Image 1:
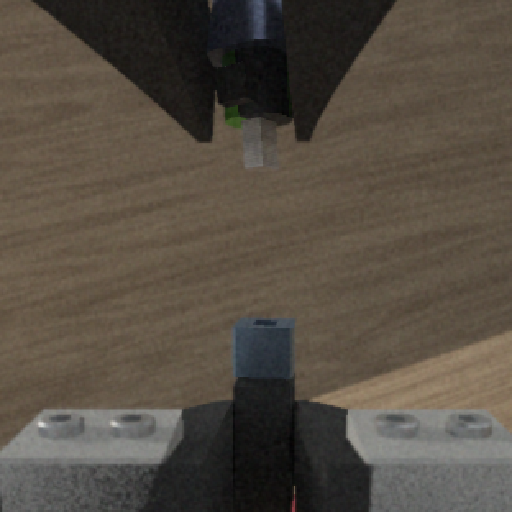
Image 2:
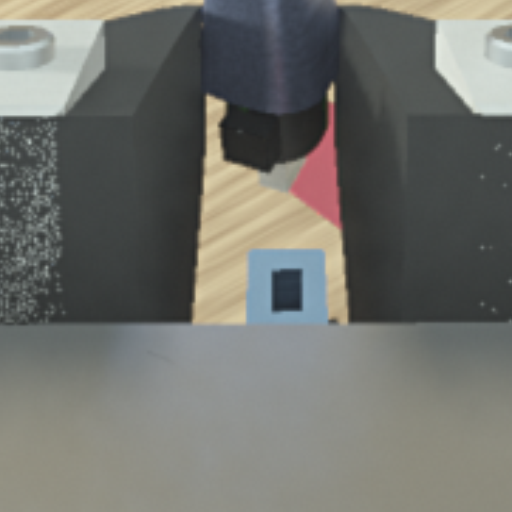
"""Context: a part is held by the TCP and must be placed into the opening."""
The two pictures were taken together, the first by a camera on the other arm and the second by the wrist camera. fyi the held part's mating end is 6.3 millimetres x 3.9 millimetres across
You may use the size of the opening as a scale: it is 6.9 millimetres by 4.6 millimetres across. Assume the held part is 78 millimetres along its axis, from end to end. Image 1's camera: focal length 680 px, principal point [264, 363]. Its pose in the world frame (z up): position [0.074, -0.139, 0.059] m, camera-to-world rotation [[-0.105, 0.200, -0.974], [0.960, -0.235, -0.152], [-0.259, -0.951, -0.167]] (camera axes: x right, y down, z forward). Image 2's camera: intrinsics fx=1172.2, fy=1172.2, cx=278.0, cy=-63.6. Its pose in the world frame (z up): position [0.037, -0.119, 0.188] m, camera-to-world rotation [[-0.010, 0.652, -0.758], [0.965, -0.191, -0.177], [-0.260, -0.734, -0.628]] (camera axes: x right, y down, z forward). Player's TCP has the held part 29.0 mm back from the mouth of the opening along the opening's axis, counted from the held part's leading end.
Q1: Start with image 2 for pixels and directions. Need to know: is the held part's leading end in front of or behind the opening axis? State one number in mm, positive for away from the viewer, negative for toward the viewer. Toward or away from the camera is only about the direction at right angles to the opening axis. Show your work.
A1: Image 2: tip at [283, 172], opening at [286, 290]
Image 1: tip at [261, 169], opening at [265, 322]
Let g be the gap along the axis, d the offset away from image 2's camera, and s the offset to the right in image 2
s ≈ -0.6 mm
In image 2 it looks 14.3 mm out along the axis: 0.54 g + 0.84 d = 14.3
In image 1 it looks 28.5 mm out along the axis: 0.99 g + 0.14 d - 0.02 s = 28.5
Solving: g = 29.0 mm, d = -1.6 mm
=> -1.6
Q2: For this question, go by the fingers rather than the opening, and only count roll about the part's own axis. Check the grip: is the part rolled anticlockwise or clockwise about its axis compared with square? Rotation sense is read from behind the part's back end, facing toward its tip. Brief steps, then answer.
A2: Across its tip, its midline runs from [269, 168] to [297, 176]
Square in the fingers, that would run from [268, 173] to [298, 172]
So it's rolled about 24° clockwise
=> Clockwise
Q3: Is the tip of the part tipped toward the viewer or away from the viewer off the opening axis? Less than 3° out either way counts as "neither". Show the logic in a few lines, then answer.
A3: If it were straight, the part would be seen about 38° from end-on
It's seen about 43° from end-on
Its back end leans 43 - 38 = 5° away from the viewer, so its tip points toward the viewer
=> Toward
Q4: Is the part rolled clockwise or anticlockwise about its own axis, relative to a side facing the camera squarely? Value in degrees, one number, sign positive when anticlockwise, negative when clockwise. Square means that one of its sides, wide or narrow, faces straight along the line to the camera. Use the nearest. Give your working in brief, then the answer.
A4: Across its tip, its midline runs from [269, 168] to [297, 176]
Square to the camera, that would run from [268, 174] to [298, 171]
So it's rolled about 27° clockwise
=> -27
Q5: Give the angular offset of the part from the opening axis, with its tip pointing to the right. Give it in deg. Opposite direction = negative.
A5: 4
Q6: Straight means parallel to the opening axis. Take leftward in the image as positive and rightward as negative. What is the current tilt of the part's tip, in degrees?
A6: -4°
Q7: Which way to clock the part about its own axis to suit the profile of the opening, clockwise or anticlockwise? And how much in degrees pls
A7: 24° anticlockwise
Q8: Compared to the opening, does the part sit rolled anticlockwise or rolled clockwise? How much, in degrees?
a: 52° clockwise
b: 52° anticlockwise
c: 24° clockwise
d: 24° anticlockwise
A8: c
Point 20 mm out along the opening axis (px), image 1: [265, 218]
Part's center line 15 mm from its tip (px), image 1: [257, 85]
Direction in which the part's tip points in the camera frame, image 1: [0.06, 0.99, 0.12]
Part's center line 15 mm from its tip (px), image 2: [275, 86]
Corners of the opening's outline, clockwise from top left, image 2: [270, 269], [302, 269], [303, 311], [270, 311]
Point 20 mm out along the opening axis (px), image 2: [287, 205]
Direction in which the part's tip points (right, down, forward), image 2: [0.07, 0.81, 0.59]
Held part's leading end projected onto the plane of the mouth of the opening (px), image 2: [282, 299]
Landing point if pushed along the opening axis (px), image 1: [261, 323]
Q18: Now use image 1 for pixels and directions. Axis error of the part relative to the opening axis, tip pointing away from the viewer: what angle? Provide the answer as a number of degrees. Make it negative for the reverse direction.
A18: -5
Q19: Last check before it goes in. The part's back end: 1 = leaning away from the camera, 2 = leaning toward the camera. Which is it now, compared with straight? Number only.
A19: 1
